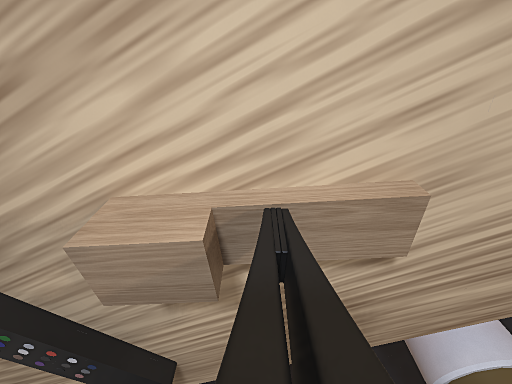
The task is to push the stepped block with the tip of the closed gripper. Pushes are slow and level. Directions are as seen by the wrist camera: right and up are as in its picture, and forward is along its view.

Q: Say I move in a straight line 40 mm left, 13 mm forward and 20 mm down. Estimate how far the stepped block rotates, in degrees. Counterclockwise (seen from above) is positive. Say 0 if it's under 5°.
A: 0

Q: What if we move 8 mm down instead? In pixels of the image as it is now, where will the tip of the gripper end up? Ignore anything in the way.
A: [274, 238]

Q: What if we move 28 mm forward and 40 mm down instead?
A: [270, 284]

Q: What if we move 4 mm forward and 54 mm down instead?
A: [274, 331]

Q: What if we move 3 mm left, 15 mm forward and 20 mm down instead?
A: [266, 255]
